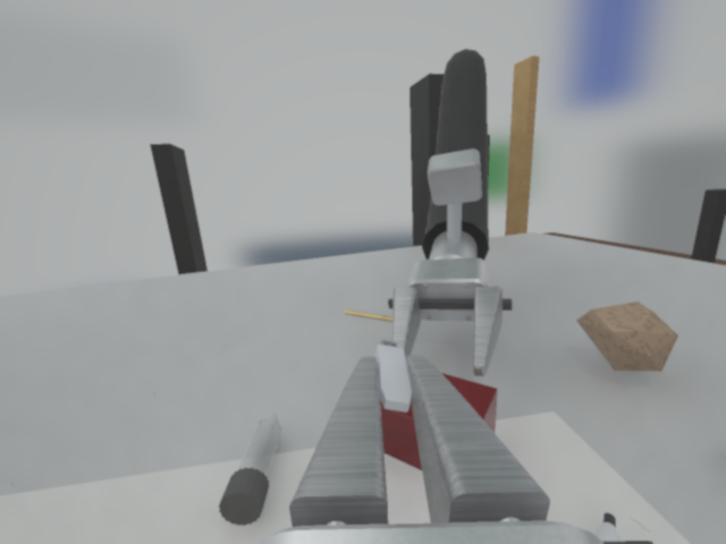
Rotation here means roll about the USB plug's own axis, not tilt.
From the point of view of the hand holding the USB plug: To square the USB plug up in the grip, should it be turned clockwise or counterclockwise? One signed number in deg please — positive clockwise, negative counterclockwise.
-14
